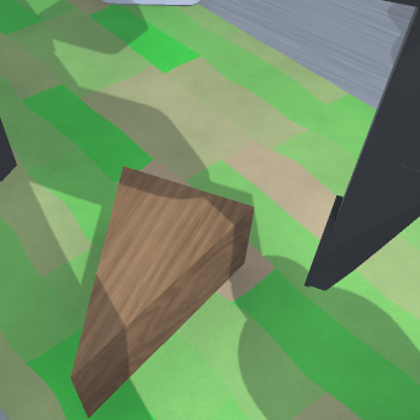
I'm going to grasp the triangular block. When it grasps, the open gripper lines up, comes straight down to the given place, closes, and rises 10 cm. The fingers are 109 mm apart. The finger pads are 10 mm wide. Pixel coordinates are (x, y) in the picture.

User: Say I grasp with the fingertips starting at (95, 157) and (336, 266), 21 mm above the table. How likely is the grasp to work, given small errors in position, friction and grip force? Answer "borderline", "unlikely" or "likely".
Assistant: borderline
